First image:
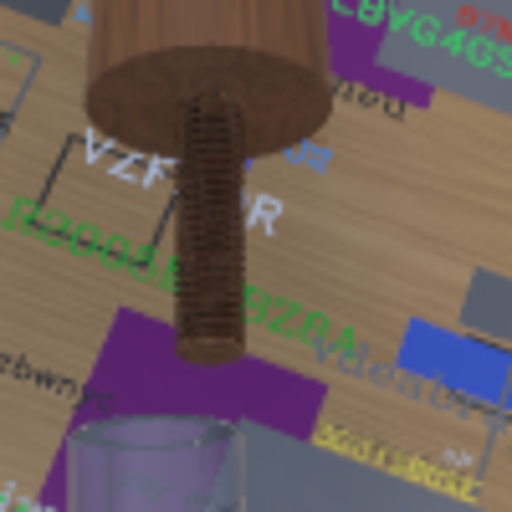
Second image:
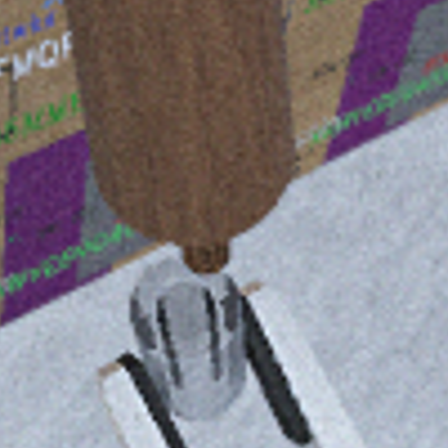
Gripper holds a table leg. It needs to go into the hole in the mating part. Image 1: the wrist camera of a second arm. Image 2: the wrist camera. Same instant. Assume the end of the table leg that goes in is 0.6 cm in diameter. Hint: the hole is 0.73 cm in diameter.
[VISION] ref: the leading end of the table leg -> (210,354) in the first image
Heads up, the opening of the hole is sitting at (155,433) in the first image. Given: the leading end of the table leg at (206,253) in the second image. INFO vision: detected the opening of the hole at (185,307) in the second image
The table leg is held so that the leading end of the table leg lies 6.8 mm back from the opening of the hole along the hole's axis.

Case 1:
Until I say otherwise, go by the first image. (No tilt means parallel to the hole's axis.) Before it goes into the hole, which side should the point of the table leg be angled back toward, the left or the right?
It should be angled back toward the right.

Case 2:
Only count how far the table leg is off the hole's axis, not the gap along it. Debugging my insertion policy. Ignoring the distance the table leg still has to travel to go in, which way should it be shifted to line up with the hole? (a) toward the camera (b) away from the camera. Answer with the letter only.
a

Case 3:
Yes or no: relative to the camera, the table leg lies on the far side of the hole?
Yes

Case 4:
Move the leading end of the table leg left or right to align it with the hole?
Left

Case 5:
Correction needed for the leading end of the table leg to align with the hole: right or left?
Left

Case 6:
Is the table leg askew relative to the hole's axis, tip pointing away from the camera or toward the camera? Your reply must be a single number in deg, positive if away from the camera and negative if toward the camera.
-4.1
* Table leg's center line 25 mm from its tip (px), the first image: (208,78)
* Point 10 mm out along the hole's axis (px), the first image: (151,312)
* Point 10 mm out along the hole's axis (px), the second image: (179,276)
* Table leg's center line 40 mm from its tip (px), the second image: (179,49)
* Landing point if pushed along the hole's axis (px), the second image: (209,275)
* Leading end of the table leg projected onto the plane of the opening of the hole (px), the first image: (213,436)

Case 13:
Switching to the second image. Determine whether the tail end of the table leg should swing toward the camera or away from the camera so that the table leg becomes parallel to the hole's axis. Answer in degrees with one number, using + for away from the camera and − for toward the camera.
-4.4

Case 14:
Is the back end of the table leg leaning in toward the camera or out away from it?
away
